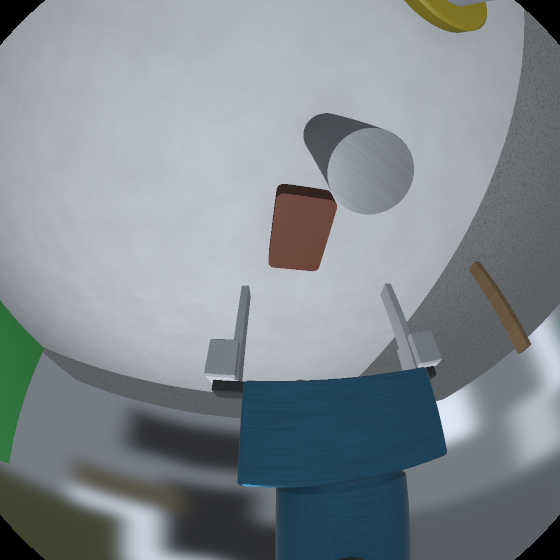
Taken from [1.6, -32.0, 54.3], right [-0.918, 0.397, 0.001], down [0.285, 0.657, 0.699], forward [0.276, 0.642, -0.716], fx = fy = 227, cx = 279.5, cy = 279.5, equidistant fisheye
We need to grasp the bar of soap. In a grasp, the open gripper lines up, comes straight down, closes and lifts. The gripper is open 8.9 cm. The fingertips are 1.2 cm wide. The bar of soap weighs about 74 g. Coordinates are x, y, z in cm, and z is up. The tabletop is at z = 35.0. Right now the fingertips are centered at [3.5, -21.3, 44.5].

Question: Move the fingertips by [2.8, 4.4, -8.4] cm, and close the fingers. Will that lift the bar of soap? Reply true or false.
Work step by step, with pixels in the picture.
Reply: Open fingertips: [254, 266] and [337, 265]
Their height above the table: 1.1 cm
Way in: clear.
The fingers overlap it by 1.2 cm from their tips.
They only catch its edge, so the first finger pushes it aside.
Answer: false

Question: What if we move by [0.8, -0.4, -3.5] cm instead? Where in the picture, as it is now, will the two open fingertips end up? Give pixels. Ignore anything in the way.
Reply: [242, 257] and [358, 256]

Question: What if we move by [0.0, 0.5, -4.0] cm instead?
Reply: [257, 258] and [367, 257]

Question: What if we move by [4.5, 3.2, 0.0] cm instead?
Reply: [221, 330] and [331, 329]

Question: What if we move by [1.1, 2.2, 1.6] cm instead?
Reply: [249, 333] and [375, 329]

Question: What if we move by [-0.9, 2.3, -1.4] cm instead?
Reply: [277, 294] and [389, 292]

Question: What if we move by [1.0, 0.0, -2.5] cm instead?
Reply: [241, 270] and [359, 269]

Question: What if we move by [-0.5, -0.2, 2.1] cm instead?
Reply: [253, 313] and [399, 309]

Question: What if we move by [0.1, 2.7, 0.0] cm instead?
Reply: [266, 315] and [383, 311]
